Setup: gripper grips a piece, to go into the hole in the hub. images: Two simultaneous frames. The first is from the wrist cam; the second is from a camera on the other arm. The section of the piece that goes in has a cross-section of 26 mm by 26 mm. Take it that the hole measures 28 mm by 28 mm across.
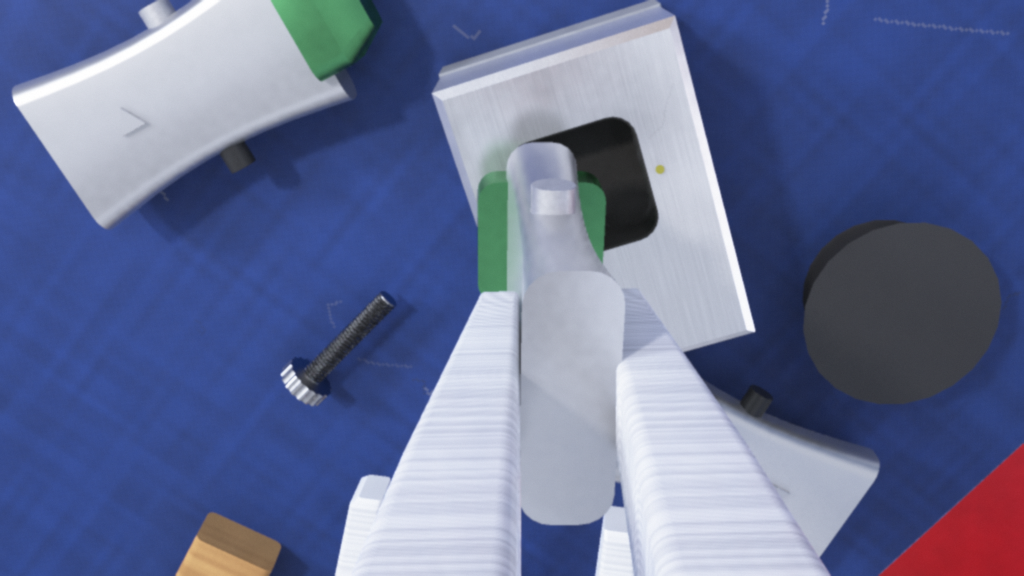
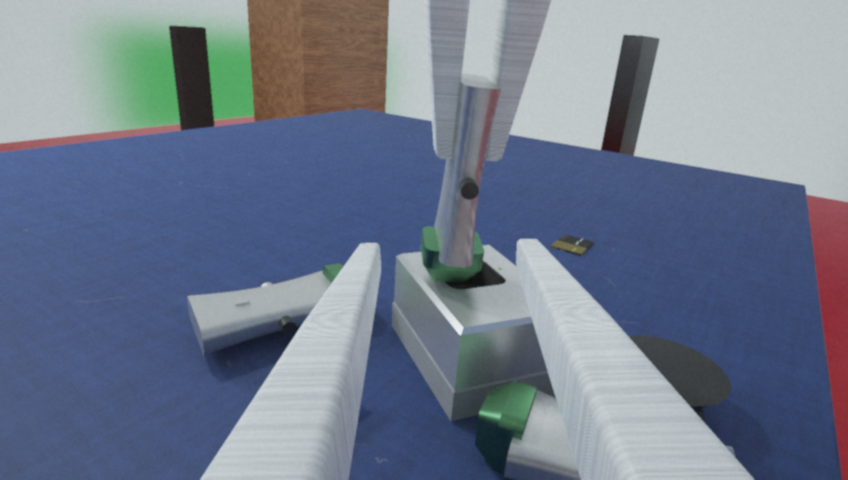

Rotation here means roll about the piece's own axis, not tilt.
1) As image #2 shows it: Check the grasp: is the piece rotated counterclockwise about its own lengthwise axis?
no

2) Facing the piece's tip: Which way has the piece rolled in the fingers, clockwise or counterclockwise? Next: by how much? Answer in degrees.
counterclockwise, 2°

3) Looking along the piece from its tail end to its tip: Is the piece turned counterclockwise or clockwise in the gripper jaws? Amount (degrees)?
clockwise, 2°

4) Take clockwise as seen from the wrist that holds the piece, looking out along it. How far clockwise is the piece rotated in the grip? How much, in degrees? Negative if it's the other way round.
2
